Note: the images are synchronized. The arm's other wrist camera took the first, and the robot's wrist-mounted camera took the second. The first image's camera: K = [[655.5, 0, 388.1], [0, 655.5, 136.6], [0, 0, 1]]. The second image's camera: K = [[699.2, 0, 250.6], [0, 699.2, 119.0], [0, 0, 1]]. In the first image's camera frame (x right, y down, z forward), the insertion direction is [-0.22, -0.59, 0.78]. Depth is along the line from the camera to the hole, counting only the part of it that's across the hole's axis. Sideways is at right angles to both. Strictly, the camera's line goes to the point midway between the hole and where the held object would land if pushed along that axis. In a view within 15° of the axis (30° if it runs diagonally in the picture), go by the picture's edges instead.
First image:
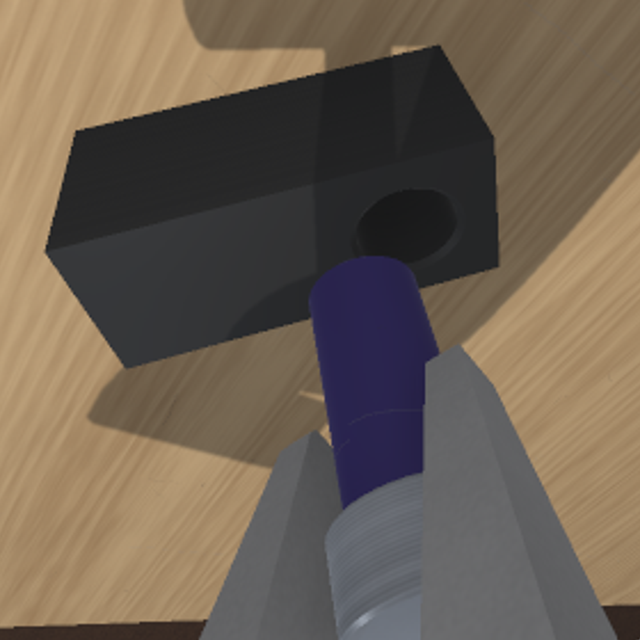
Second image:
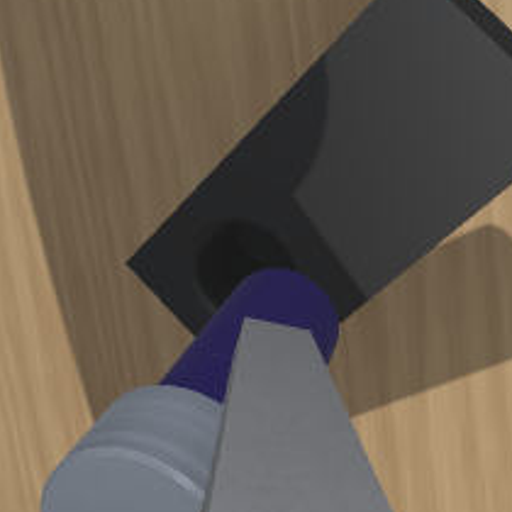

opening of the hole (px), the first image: [409, 232]
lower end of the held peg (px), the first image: [362, 289]
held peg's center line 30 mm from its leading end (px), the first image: [405, 465]
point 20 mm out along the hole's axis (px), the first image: [437, 313]
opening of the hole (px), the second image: [242, 275]
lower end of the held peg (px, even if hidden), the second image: [285, 317]
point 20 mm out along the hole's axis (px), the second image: [199, 327]
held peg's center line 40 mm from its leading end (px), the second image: [173, 498]
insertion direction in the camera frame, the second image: [0.35, -0.23, 0.91]
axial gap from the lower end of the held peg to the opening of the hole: 17 mm
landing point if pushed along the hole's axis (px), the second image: [313, 271]
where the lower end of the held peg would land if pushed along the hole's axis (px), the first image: [344, 218]
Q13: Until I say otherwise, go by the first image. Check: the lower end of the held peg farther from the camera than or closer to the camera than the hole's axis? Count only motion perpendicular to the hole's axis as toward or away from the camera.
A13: closer
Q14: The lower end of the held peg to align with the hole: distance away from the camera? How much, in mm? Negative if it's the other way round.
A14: 9
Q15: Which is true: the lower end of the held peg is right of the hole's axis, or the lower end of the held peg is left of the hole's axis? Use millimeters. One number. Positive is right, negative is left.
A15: -11
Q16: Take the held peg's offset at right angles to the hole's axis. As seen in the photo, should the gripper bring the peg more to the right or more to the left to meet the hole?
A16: It should bring it more to the right.
